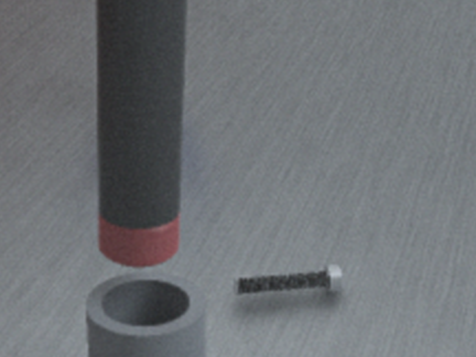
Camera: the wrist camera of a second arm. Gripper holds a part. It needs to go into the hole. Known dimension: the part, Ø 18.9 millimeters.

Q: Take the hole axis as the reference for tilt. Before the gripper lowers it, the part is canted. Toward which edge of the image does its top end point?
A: Right

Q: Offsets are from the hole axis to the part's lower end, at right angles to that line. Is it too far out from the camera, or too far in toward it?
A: Too far out from the camera, 6.1 mm.
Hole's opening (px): (145, 302)
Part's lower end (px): (138, 248)
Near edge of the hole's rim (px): (146, 326)
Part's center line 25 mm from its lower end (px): (139, 152)
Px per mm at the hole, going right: 4.3
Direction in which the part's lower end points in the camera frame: [0.01, 0.85, 0.53]
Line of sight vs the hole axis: 58°
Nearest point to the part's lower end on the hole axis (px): (144, 261)
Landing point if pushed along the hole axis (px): (139, 289)
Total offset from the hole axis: 6.2 mm
